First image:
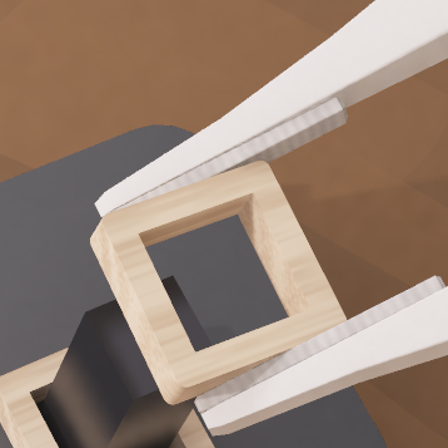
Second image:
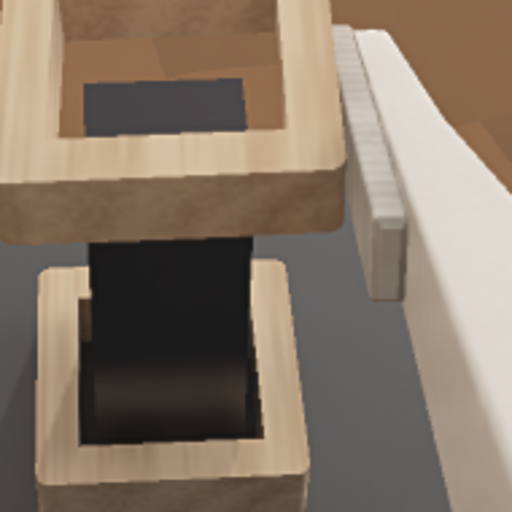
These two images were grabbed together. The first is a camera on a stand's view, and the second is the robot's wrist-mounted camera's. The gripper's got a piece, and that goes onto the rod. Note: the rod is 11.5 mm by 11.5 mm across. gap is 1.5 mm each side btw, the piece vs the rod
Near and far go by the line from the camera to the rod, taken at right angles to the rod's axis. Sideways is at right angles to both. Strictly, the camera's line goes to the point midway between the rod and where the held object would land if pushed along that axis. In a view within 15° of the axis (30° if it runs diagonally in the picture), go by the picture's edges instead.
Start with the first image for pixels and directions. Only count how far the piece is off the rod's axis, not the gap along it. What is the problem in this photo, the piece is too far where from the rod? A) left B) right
B

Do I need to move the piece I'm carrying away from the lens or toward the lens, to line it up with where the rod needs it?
I need to move it toward the lens.

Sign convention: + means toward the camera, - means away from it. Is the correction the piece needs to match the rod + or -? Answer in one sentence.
The correction is +.

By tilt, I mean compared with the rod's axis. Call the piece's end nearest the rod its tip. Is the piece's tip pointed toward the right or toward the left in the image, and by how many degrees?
Toward the left, 3°

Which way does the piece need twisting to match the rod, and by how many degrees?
Counterclockwise, 2°

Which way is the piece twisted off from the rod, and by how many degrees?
Clockwise, 2°
